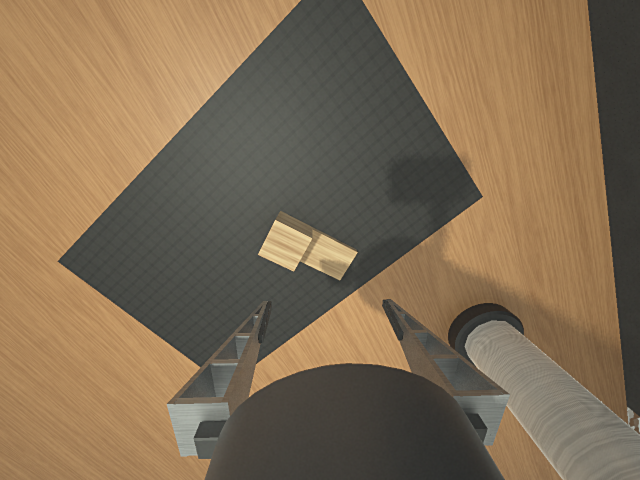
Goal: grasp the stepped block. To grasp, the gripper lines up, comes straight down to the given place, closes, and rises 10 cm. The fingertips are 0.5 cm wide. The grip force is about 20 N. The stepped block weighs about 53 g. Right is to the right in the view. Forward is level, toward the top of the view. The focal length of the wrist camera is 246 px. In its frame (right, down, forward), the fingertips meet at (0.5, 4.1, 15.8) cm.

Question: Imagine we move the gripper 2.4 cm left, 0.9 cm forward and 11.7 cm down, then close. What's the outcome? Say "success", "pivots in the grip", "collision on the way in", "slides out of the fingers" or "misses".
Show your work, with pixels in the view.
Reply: Open fingertips: (265, 234) and (331, 234)
Their height above the table: 1.7 cm
Way in: clear.
The fingers overlap it by 2.4 cm from their tips.
Width at the pads: 4.7 cm
Once gripped, the pads press on it about 25° from head-on.
Weight: about 53 g
Center of mass: (297, 243), 1.4 cm horizontally from the middle of where it's gripped
The pads can hold that.
Answer: success
